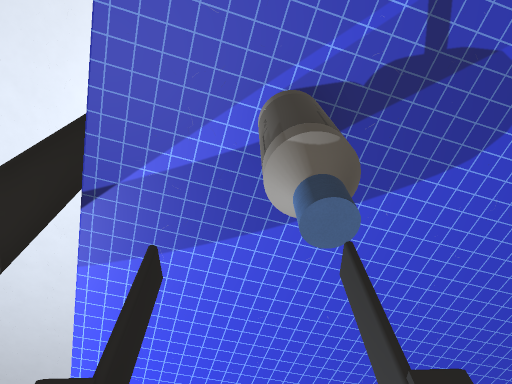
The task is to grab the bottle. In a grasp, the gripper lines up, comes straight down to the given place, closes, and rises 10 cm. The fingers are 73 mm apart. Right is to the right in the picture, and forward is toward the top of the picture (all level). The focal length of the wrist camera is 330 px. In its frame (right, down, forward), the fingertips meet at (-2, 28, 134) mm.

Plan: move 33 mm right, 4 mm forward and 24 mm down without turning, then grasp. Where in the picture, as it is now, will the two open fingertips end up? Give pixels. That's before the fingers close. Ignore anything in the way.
(242, 219) and (399, 217)

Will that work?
Yes

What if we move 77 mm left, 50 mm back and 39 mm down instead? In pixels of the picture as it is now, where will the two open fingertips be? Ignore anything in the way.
(53, 286) and (181, 284)
